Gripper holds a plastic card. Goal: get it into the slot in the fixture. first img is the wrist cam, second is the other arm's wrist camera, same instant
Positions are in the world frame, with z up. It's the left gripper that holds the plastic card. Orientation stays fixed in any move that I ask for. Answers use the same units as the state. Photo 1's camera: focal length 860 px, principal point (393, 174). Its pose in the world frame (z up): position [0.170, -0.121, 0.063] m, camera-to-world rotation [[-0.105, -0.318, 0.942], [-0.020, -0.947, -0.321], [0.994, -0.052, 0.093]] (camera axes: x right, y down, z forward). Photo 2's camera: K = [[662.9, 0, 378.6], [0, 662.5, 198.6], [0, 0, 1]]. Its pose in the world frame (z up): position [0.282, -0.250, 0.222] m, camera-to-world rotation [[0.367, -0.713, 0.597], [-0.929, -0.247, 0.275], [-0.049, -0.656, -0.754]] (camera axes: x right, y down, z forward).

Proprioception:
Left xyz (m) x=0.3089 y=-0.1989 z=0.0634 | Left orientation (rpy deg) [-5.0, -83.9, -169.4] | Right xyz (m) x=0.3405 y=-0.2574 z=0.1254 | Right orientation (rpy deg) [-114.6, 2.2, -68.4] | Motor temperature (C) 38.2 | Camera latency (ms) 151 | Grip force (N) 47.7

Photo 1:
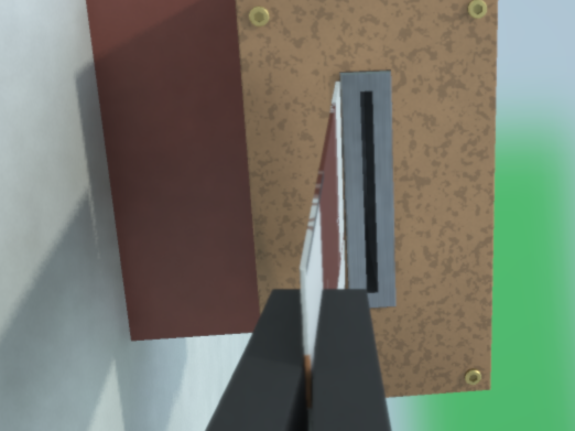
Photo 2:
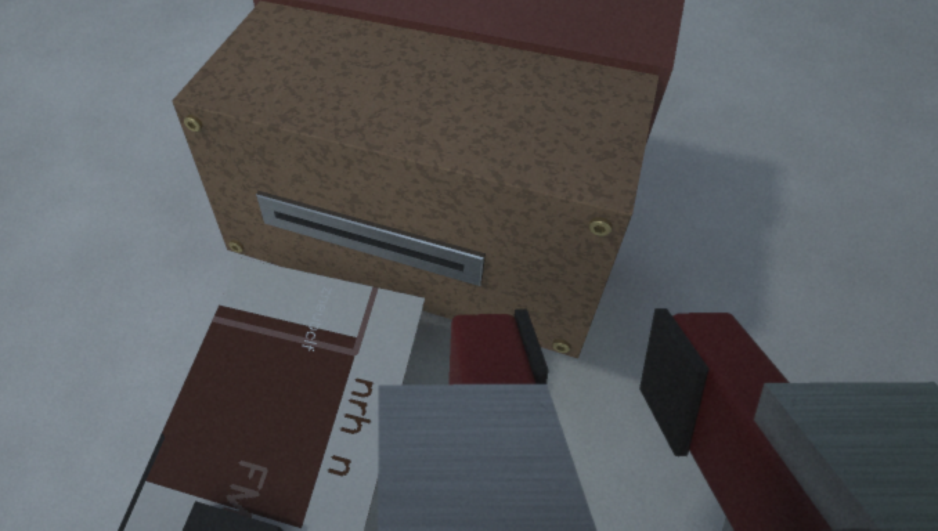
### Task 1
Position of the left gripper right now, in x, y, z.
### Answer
x=0.3089 y=-0.1989 z=0.0634
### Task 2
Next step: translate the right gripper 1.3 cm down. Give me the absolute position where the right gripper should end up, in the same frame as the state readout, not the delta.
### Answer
x=0.3405 y=-0.2574 z=0.1124
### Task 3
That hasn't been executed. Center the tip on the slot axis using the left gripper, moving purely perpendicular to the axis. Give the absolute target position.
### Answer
x=0.3089 y=-0.2059 z=0.0712
